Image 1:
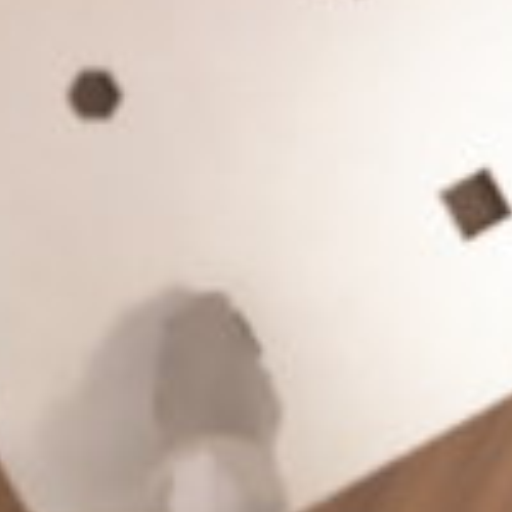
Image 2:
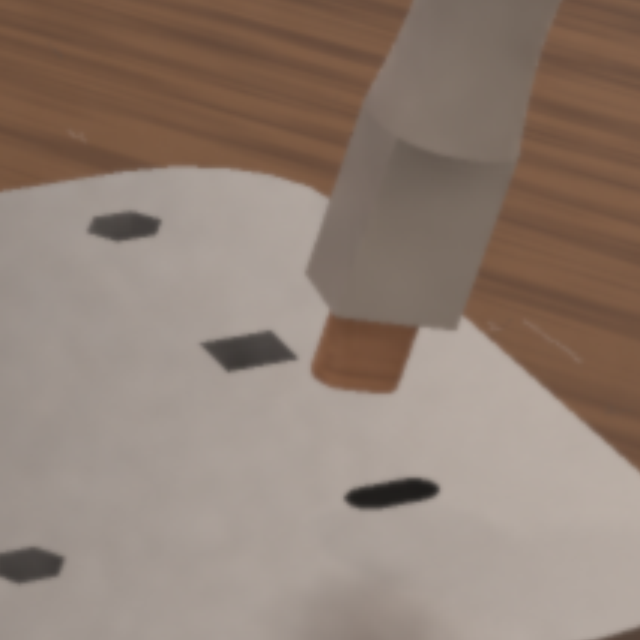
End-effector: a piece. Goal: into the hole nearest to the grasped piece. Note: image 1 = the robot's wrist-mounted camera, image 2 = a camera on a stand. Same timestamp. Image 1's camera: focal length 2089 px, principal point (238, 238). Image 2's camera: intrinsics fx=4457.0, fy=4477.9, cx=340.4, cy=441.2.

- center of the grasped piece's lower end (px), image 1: (216, 321)
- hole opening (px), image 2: (392, 493)
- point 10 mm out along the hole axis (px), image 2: (391, 376)
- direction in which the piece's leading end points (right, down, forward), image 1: [-0.01, -0.33, 0.94]
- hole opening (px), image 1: (234, 341)
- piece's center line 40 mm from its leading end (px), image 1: (217, 494)
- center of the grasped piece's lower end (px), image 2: (353, 380)
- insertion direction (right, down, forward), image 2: [0.01, 0.90, 0.43]
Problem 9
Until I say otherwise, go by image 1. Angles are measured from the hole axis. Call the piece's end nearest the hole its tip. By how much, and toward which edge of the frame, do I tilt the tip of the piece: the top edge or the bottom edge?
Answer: 18° toward the bottom edge
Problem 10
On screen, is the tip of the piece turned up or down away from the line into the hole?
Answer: up
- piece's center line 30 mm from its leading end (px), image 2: (475, 30)
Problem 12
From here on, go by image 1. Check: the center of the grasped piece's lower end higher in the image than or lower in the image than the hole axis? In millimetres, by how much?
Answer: higher, 2.8 mm
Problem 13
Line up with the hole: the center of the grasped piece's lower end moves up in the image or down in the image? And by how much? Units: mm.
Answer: down, 2.8 mm
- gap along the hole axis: 10.4 mm
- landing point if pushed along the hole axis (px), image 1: (217, 315)
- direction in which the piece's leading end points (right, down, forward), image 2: [-0.30, 0.85, 0.42]
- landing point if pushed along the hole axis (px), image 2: (354, 502)
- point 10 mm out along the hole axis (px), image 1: (233, 348)
